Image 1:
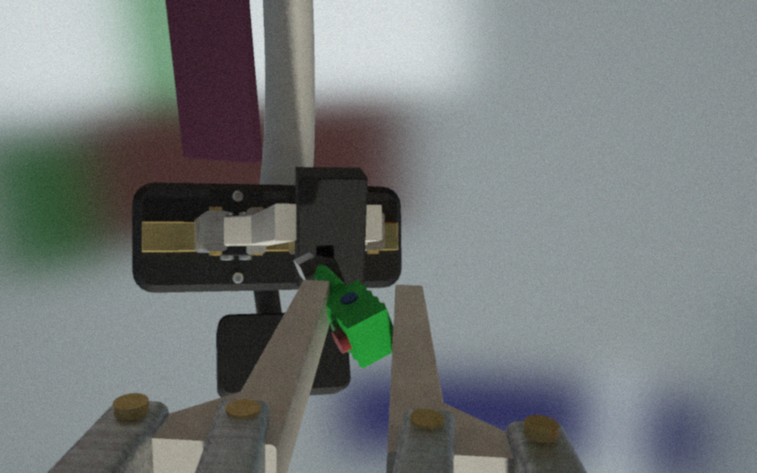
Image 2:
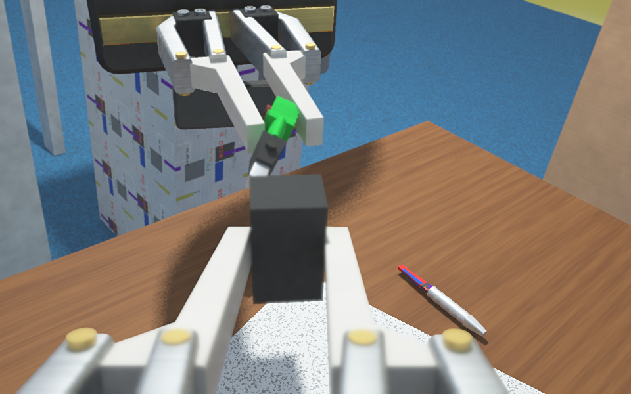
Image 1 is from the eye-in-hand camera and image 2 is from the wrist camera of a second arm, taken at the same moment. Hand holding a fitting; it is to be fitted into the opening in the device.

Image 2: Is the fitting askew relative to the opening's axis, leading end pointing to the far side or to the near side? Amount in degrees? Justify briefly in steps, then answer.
Leading end at [254, 183]
30 mm back along its center line: [274, 135]
If it were straight, that would be at [253, 136]
The difference has a component of 0.3 px to the near side
At about 2.65 px/mm, that's 0.3 / 2.65 = 0.1 mm
Its rear end leans asin(0.1 / 30) = 0° that way
Answer: 0°
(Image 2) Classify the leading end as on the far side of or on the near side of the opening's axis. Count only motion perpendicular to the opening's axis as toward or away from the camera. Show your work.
Image 2: leading end at [254, 183], opening at [278, 204]
Image 1: leading end at [304, 263], opening at [325, 254]
Let g be the gap along the axis, d the offset away from image 2's camera, and s the offset to the right in image 2
s ≈ -6.4 mm
In image 2 it looks 6.5 mm out along the axis: 0.57 g - 0.82 d - 0.03 s = 6.5
In image 1 it looks 1.0 mm out along the axis: 0.31 g - 0.9 d + 0.29 s = 1.0
Solving: g = 12.9 mm, d = 1.3 mm
Answer: far side
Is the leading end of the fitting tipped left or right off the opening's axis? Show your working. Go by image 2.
Leading end at [254, 183]
30 mm back along its center line: [274, 135]
If it were straight, that would be at [253, 136]
The difference has a component of 21.1 px right
At about 2.99 px/mm, that's 21.1 / 2.99 = 7.1 mm
Its rear end leans asin(7.1 / 30) = 14° that way, so its leading end points left
Answer: left
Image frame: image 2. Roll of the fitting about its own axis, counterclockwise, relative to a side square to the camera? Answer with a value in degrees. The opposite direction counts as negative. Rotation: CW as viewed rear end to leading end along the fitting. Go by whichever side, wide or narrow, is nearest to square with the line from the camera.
2
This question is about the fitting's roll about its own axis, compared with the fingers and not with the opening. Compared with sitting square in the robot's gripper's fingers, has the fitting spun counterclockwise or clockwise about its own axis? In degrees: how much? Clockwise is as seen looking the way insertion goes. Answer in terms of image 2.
22° counterclockwise
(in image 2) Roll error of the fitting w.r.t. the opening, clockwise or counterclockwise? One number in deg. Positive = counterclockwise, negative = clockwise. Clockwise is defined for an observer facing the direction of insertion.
22
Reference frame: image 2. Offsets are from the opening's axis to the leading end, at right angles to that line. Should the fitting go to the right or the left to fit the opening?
It should go to the right.
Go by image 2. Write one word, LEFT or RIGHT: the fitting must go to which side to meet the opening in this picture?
RIGHT
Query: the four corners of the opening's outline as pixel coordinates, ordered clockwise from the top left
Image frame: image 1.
[316, 245], [334, 245], [334, 262], [315, 262]
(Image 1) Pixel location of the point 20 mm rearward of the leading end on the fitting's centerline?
[329, 290]
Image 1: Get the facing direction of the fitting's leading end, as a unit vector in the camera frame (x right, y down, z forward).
[-0.38, -0.27, 0.88]
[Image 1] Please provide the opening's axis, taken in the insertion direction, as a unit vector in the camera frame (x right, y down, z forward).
[-0.16, -0.27, 0.95]
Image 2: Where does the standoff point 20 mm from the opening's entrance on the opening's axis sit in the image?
[275, 166]
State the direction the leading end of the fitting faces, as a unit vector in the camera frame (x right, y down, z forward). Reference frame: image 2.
[-0.14, 0.55, -0.82]
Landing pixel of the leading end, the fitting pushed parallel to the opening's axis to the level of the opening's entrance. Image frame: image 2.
[255, 209]
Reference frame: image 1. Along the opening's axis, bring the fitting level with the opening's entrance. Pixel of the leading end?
[302, 249]
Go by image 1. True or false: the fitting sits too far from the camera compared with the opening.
False
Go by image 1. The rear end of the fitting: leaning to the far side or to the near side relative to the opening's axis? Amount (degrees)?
4° to the far side
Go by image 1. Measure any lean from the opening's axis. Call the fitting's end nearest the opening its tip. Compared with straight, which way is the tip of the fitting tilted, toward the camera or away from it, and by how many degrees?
Toward the camera, 4°
